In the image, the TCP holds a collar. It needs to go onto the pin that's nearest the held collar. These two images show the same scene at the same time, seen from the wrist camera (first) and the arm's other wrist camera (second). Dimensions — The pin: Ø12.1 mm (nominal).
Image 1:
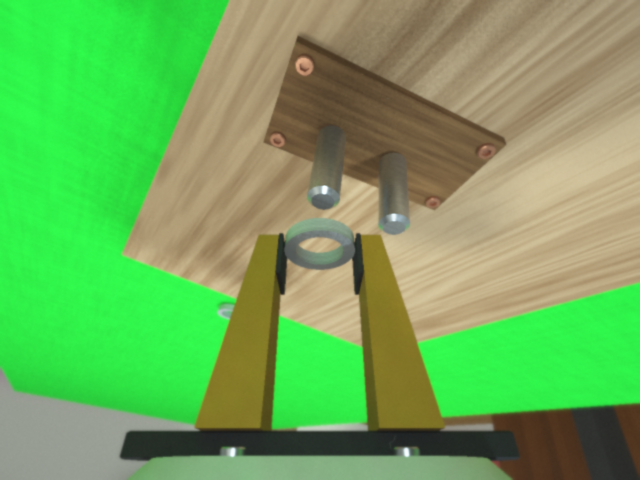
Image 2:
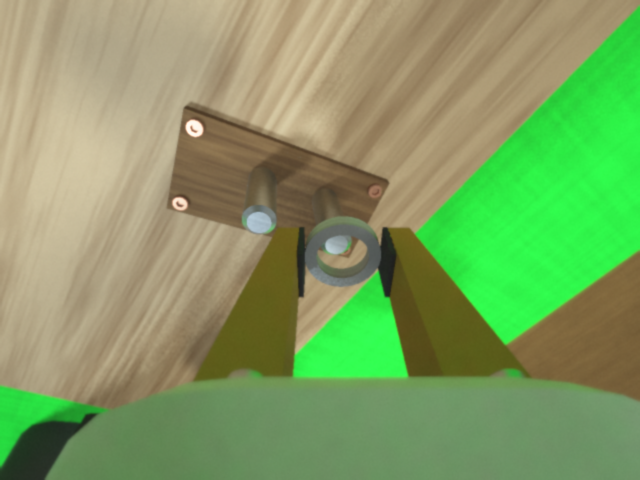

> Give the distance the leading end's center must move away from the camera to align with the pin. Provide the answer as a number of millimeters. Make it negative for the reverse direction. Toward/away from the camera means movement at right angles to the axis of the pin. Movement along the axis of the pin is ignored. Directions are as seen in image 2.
6.5

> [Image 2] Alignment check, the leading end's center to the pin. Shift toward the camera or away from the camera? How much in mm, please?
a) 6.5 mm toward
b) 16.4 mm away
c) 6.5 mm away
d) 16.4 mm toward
c

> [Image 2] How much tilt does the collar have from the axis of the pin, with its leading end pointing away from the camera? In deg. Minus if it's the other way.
3

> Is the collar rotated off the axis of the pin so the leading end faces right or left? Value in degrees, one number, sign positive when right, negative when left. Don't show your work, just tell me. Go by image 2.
6

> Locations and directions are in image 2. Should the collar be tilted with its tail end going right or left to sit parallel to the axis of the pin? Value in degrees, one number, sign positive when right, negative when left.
6
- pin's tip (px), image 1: (322, 201)
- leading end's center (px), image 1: (319, 239)
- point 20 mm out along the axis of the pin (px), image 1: (316, 246)
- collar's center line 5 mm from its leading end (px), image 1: (319, 251)
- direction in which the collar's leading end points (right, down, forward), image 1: [0.00, -0.83, 0.56]
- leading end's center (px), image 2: (341, 248)
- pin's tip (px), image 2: (336, 244)
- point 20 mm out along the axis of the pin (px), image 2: (345, 279)
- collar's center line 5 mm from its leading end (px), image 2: (342, 257)
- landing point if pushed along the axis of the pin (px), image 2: (336, 229)
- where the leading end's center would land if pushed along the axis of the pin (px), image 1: (323, 214)
